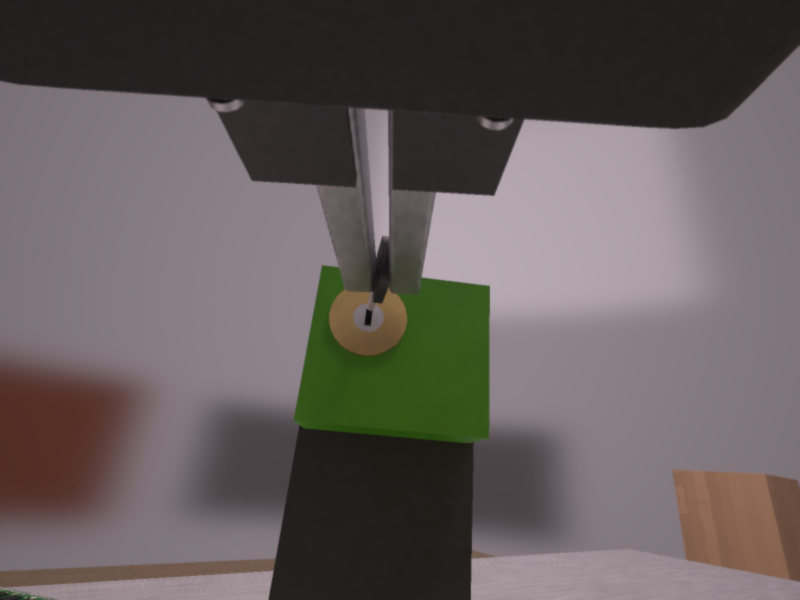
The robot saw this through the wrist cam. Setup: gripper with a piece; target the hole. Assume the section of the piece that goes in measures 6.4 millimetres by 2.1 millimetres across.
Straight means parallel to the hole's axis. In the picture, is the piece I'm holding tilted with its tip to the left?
Yes
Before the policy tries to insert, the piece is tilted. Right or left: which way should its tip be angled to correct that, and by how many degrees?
Right, 6 degrees
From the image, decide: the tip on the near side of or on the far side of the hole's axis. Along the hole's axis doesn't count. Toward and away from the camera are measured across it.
Far side
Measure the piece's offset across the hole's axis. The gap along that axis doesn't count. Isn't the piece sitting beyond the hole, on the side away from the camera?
Yes
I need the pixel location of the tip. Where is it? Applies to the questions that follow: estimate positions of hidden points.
x=370, y=305
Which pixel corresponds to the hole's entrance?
x=368, y=317
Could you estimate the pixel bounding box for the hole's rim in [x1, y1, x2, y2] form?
[364, 309, 372, 325]
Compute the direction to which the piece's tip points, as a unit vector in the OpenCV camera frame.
[-0.22, 0.40, 0.89]
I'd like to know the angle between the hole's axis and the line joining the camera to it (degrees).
20
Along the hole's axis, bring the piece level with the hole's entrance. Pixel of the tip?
x=369, y=310
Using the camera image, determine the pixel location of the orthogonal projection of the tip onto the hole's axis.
x=368, y=312
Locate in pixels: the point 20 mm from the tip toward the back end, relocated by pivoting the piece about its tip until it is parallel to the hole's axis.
x=371, y=285
